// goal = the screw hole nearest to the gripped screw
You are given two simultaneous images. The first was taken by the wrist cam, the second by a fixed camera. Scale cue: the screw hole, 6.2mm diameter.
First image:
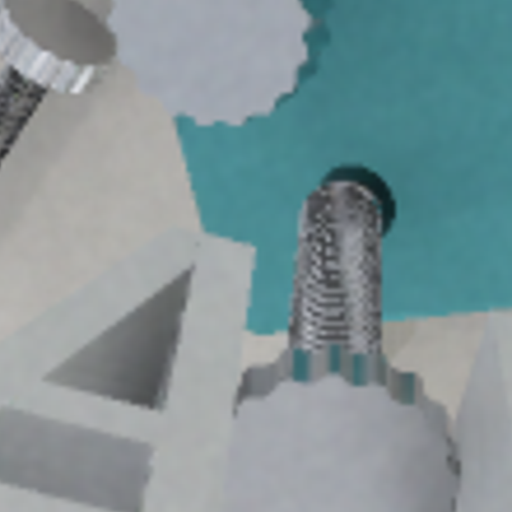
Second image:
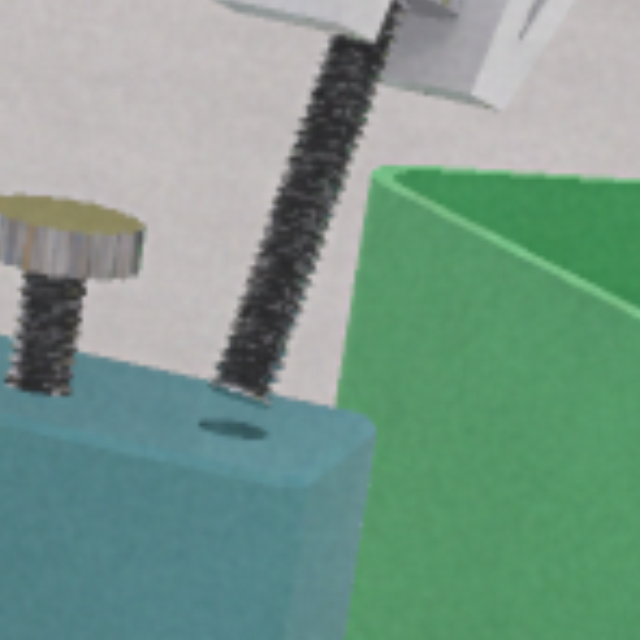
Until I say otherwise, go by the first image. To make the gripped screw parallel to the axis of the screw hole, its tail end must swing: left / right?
Left
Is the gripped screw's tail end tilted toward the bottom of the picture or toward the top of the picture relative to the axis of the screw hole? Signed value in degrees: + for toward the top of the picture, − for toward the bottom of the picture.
-1
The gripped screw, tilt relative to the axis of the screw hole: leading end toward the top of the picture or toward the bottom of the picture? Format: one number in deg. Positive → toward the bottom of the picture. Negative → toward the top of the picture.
-1
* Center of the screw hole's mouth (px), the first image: (355,205)
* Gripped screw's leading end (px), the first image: (341,217)
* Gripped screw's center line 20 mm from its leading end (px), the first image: (335,332)
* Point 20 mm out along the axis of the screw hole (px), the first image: (243,303)
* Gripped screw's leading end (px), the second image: (238,397)
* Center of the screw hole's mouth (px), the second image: (234,429)
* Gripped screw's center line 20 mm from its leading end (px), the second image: (314,178)
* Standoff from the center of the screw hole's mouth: 2.8 mm
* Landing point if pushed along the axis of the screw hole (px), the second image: (234,429)
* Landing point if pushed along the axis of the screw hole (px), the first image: (355,204)
